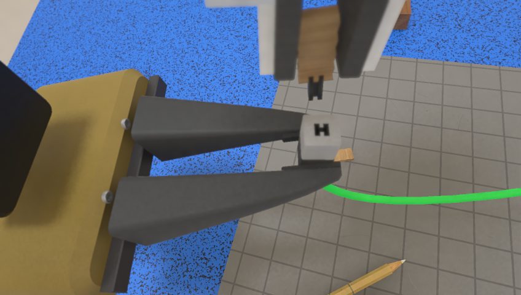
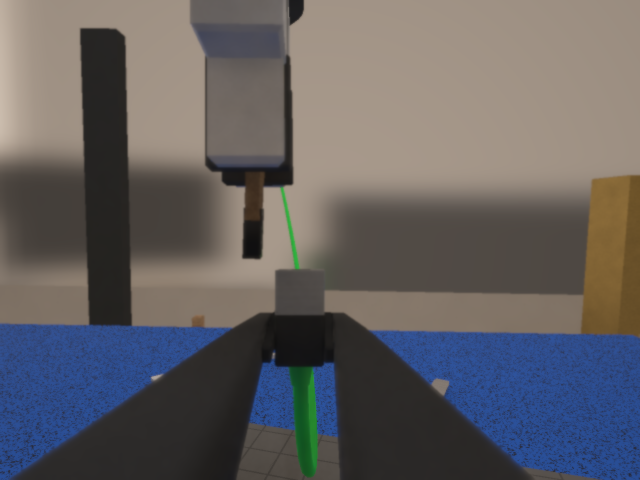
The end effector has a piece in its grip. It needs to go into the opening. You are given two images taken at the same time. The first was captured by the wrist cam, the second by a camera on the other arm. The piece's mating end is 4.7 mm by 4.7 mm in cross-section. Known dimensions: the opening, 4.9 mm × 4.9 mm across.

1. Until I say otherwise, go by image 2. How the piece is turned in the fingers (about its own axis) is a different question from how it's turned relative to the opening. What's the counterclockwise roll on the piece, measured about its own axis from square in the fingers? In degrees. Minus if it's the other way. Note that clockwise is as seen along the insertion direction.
0

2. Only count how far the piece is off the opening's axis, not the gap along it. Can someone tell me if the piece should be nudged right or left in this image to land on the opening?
It should be nudged right.

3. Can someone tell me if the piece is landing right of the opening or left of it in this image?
It's landing left of it.

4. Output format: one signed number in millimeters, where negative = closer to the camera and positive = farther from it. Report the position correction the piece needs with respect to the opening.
1

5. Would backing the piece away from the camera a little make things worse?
No

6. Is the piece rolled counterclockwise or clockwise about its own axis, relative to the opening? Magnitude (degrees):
3° counterclockwise

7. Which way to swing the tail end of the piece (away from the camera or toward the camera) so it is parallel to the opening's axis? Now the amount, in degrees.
7° away

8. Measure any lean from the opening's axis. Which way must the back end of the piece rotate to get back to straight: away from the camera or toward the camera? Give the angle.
Away from the camera, 7°

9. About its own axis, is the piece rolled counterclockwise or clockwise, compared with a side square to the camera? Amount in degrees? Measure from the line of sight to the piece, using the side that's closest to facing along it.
7° clockwise

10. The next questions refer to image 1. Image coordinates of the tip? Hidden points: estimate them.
[314, 94]

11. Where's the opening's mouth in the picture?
[321, 129]

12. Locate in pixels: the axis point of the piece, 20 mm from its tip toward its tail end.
[315, 56]

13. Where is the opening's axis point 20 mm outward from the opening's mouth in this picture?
[332, 94]

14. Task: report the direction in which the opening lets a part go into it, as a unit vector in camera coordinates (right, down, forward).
[0.02, 0.46, 0.89]

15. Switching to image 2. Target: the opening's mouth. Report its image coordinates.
[300, 269]

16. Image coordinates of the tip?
[252, 258]

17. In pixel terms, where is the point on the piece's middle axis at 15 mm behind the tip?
[254, 200]

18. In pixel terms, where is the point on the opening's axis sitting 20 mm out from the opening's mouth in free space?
[300, 195]

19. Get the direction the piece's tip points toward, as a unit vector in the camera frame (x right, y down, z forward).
[-0.05, 1.00, 0.07]

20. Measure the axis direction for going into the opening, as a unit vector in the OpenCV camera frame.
[0.00, 1.00, -0.04]

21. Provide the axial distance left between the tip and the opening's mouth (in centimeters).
0.3

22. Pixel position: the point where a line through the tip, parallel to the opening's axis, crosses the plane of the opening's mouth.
[252, 270]

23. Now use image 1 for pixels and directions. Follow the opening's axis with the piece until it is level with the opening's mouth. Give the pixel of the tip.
[313, 100]

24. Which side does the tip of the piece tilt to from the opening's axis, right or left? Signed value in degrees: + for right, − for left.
+6

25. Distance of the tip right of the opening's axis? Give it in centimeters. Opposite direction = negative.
-0.5
